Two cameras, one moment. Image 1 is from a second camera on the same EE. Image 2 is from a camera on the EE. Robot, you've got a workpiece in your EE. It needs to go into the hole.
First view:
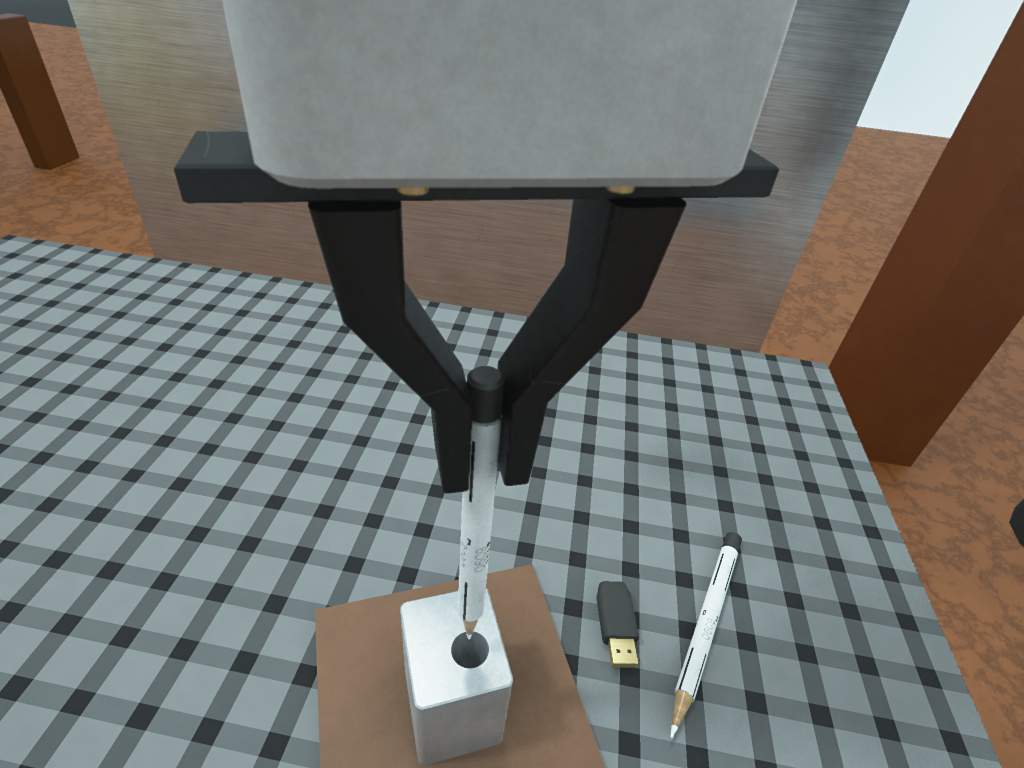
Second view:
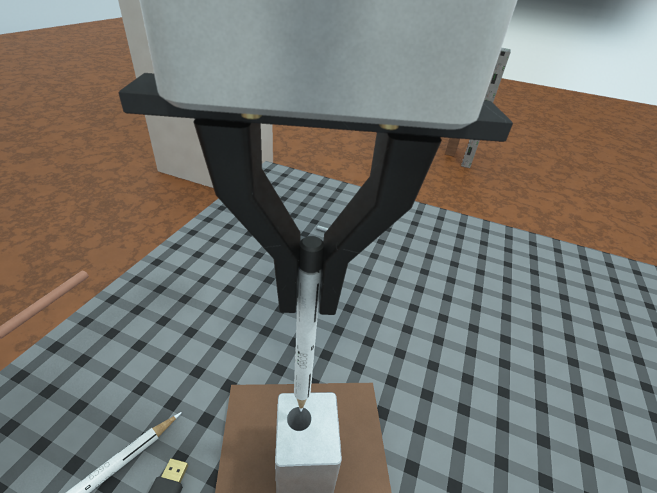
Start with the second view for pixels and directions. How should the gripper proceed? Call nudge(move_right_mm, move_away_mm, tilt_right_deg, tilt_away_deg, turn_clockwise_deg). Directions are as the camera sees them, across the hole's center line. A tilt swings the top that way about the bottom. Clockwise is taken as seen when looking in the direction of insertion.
nudge(-0.7, -0.2, 0, 0, 0)

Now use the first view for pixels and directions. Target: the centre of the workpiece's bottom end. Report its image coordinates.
(469, 638)

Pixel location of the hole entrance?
(470, 649)

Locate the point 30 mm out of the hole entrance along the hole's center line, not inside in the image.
(472, 607)

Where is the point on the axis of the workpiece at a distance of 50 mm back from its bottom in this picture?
(474, 558)

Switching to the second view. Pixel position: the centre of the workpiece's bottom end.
(300, 410)

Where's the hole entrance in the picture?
(299, 418)

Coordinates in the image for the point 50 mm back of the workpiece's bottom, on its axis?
(304, 359)

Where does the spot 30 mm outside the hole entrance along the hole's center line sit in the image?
(300, 391)

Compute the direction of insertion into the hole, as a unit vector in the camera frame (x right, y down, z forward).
[-0.08, 0.77, 0.63]

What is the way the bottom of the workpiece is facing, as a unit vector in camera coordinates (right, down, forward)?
[-0.08, 0.77, 0.63]

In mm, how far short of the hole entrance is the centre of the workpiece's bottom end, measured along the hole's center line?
9 mm

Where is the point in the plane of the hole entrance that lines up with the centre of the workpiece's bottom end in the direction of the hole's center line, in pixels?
(300, 418)

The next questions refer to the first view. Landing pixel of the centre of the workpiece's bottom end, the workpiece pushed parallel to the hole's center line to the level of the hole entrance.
(468, 650)
